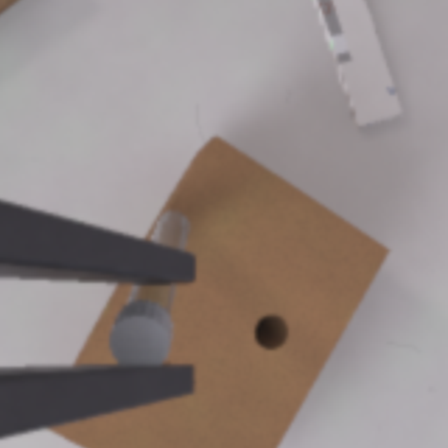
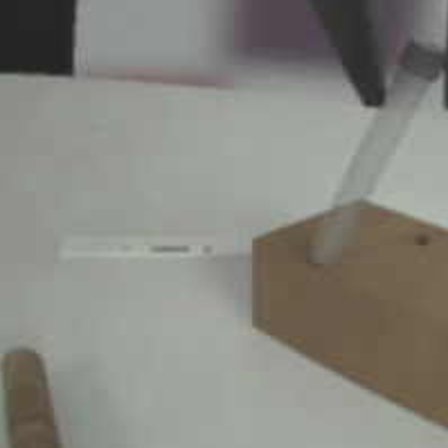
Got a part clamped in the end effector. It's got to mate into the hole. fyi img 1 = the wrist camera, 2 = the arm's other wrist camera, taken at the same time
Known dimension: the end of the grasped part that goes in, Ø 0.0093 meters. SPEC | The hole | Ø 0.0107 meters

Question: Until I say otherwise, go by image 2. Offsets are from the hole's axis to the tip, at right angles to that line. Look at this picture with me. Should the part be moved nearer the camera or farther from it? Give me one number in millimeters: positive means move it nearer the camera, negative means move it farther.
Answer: -29.3 mm

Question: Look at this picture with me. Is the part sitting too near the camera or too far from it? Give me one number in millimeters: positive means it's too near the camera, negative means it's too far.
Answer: +29.3 mm

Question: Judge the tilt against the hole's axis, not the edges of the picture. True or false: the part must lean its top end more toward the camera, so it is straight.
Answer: False

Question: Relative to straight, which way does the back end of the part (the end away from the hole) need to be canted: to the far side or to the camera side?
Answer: Far side

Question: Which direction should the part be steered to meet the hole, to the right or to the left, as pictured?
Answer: It should be steered to the right.

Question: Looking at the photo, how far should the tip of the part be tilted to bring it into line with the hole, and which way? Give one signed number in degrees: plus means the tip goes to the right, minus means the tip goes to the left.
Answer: 18.3°

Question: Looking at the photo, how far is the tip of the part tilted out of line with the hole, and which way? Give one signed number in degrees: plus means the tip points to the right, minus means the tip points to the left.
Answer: -18.3°

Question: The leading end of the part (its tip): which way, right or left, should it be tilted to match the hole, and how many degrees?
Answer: Right, 18.3°
